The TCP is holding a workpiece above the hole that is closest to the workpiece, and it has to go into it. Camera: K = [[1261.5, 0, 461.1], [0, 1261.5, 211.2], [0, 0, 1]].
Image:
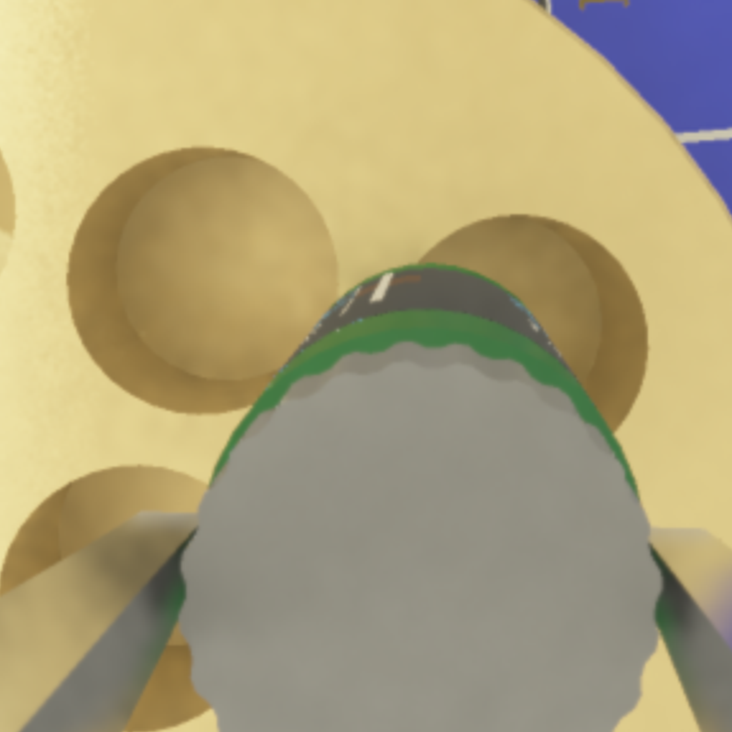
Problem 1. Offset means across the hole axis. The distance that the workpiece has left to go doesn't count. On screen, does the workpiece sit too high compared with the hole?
No

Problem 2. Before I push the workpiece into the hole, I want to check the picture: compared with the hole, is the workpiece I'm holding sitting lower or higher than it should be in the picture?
lower

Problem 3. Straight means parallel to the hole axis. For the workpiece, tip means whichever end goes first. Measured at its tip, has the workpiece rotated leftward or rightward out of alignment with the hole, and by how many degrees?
Rightward, 3°

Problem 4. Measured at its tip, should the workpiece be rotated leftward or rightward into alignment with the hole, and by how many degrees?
Leftward, 3°

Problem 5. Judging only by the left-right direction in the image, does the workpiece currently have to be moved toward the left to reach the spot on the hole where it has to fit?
No

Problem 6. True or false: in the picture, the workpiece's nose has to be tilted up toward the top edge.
False

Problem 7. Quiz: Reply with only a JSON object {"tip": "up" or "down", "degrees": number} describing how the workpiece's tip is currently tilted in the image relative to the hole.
{"tip": "up", "degrees": 2}
